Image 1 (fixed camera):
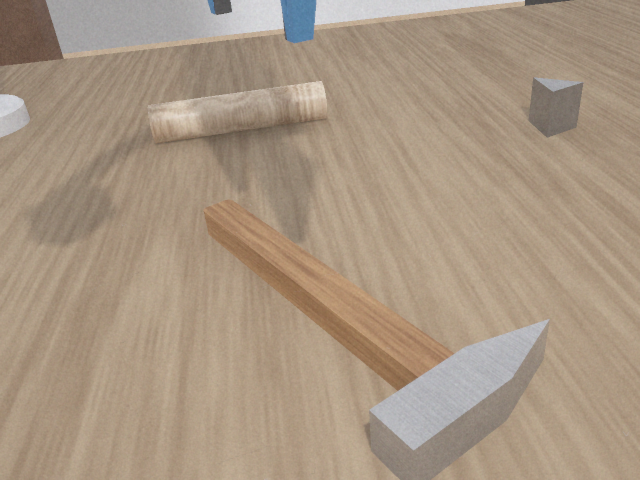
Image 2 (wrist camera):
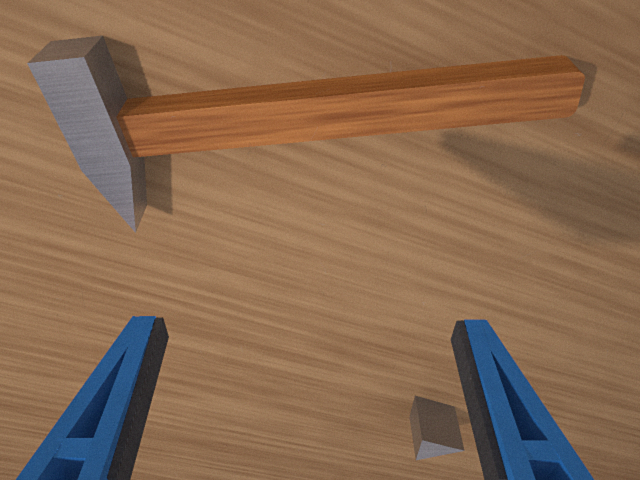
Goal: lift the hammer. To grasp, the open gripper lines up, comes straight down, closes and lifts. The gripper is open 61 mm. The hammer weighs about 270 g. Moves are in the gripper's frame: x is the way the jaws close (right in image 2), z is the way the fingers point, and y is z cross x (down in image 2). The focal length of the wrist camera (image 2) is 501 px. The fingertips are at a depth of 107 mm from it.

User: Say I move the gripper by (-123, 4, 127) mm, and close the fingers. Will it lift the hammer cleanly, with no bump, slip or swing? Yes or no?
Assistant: No
